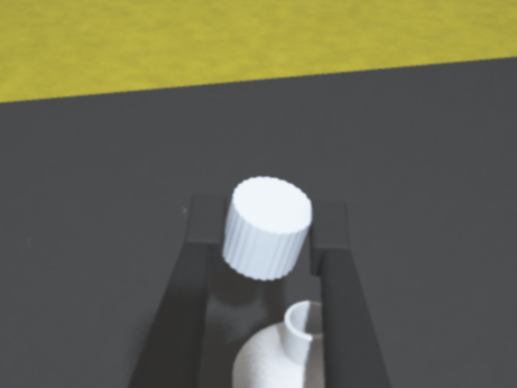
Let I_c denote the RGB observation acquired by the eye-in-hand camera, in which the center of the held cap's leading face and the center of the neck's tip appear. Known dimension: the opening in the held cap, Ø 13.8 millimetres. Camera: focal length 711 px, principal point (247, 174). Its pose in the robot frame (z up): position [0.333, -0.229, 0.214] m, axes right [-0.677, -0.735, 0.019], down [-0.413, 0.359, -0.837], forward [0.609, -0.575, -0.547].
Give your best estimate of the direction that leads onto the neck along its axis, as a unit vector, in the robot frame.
[0.00, 0.00, -1.00]
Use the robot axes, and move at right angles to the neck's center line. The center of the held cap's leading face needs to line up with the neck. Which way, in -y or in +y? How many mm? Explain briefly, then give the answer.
Move right ≈ 13.9 mm, along [-0.74, -0.68, 0.00]
Move away from the camera ≈ -18.1 mm, along [0.68, -0.74, 0.00]
y: 13.9 × -0.68 + -18.1 × -0.74 = 3.9 mm
=> +y, 3.9 mm
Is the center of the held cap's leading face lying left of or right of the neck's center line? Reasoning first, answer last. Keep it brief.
Bottom at (258, 250), neck at (311, 318)
Gap along the axis ≈ 4.8 mm
Pushed straight on, it lands at (257, 264)
Its miss has a component of 56.7 px left
Scale that way ≈ 4.07 px/mm
Offset = 56.7 / 4.07 = 13.9 mm
=> left
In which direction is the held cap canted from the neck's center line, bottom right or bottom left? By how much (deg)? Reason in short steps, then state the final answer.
Bottom at (258, 250)
10 mm back along its center line: (267, 222)
If it were straight, that would be at (259, 218)
The difference has a component of 8.4 px right
At about 4.08 px/mm, that's 8.4 / 4.08 = 2.1 mm
Its top leans asin(2.1 / 10) = 12° that way, so its bottom points left
=> left, 12°
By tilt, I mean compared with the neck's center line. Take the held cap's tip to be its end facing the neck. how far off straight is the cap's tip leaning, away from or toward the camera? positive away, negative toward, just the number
+5°
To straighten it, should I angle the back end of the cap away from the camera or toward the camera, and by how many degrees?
Away from the camera, 5 degrees
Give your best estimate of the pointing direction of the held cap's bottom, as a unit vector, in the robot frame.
[0.21, 0.07, -0.97]
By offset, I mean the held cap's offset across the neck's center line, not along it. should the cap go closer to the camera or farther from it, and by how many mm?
closer to the camera, 18.1 mm
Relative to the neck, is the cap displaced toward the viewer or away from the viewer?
Away from the viewer
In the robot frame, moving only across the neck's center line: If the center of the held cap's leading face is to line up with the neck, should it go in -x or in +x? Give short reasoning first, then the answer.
Move right ≈ 13.9 mm, along [-0.74, -0.68, 0.00]
Move away from the camera ≈ -18.1 mm, along [0.68, -0.74, 0.00]
x: 13.9 × -0.74 + -18.1 × 0.68 = -22.6 mm
=> -x
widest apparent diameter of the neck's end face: 53 px
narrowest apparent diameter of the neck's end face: 37 px
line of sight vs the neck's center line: 46°
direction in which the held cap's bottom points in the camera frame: [-0.22, 0.75, 0.62]
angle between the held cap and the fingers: 90°
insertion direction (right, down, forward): [-0.02, 0.84, 0.55]
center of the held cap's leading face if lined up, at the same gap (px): (312, 304)
